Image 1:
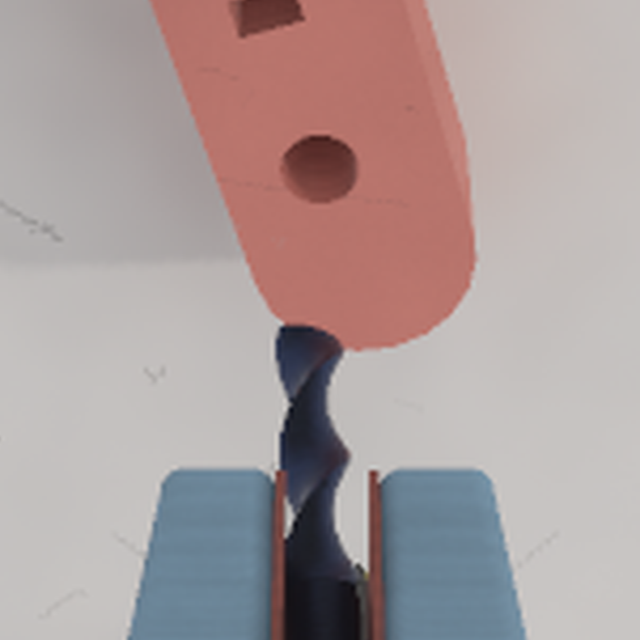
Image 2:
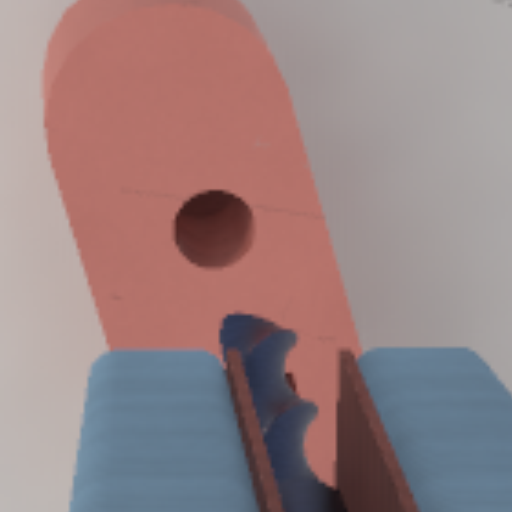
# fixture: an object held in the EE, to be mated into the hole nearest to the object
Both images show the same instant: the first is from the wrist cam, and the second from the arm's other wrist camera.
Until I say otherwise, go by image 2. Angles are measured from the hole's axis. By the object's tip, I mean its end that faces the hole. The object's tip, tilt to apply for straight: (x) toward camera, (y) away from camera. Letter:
x
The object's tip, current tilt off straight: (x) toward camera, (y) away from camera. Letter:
y
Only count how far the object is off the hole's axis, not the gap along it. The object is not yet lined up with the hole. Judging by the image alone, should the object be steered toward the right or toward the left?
Toward the left
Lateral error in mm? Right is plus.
0.8 mm
